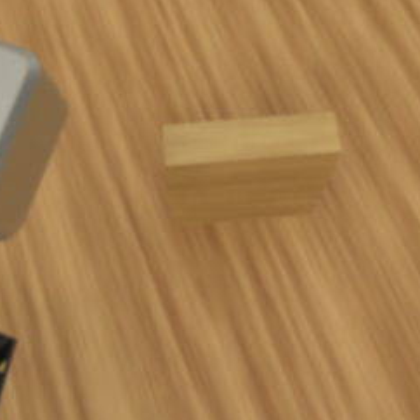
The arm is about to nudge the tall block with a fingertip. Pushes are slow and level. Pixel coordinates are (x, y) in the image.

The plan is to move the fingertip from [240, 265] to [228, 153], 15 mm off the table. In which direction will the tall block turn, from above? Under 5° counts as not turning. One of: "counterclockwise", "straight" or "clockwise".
clockwise
